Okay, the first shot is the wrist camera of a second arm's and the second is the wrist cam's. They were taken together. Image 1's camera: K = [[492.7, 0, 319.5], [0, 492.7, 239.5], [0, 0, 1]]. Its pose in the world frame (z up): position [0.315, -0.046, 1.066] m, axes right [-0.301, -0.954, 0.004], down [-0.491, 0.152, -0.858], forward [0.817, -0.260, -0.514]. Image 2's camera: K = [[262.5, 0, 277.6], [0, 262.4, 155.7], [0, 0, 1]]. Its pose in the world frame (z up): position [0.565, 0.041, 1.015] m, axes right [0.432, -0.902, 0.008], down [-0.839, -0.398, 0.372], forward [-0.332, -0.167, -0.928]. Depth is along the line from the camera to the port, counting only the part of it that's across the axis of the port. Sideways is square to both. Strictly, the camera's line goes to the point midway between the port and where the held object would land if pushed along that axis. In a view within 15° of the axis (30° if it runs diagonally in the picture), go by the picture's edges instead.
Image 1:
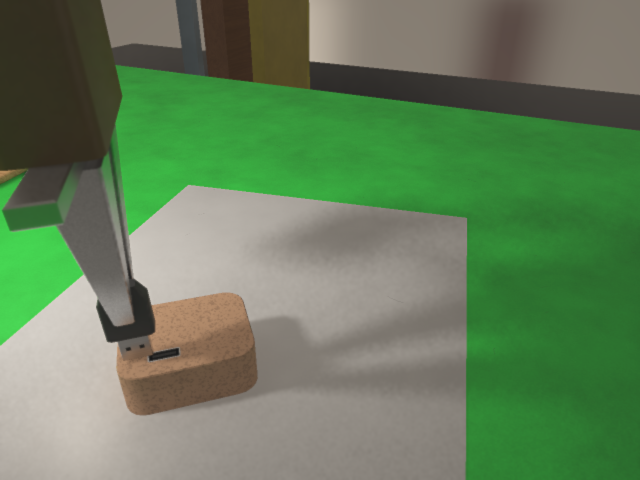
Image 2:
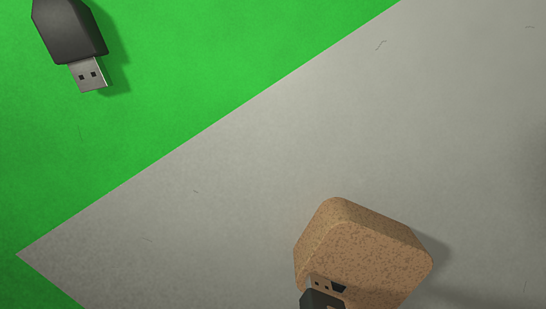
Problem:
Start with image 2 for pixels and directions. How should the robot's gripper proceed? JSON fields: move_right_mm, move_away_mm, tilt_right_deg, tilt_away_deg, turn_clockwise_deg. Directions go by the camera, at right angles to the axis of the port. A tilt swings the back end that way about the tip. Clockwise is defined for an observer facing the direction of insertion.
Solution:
{"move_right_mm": 6.8, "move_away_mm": 7.5, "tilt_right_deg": 0, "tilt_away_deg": 3, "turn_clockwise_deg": -1}
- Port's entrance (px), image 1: (164, 354)
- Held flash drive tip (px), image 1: (138, 354)
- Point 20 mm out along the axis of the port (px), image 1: (156, 317)
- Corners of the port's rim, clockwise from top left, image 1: (148, 353), (178, 347), (179, 355), (148, 361)
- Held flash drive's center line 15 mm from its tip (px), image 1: (130, 326)
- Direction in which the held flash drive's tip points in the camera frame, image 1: [0.04, 0.87, 0.49]
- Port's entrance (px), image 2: (333, 286)
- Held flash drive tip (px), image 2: (317, 279)
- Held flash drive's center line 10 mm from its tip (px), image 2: (320, 296)
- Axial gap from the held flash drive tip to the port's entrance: 1.3 mm
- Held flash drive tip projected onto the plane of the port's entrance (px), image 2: (317, 277)
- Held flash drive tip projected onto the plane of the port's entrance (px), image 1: (139, 357)
